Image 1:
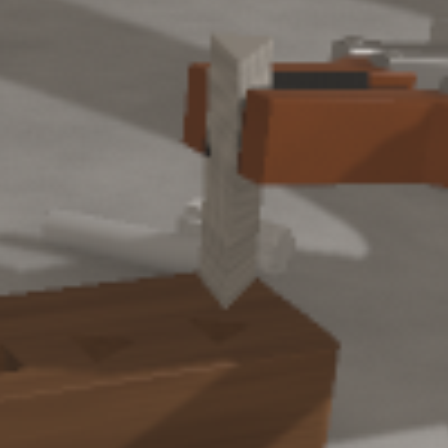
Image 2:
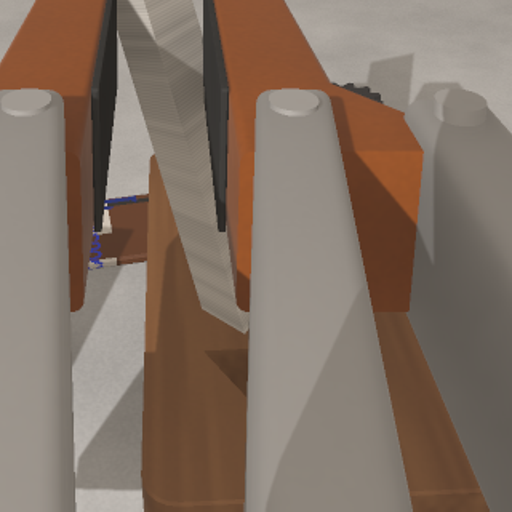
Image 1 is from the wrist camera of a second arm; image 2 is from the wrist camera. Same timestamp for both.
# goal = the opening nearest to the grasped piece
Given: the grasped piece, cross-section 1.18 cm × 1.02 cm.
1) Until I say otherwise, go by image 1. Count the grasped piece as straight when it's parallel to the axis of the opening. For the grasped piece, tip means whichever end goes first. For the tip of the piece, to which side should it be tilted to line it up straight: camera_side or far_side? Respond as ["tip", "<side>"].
["tip", "camera_side"]
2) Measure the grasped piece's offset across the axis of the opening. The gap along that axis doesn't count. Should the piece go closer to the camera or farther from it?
Farther
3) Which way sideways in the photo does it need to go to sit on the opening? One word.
left
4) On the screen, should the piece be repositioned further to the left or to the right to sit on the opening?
It should be repositioned further to the left.
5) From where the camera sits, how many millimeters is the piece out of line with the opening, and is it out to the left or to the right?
0.7 mm, to the right
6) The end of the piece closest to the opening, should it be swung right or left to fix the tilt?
It should be swung left.
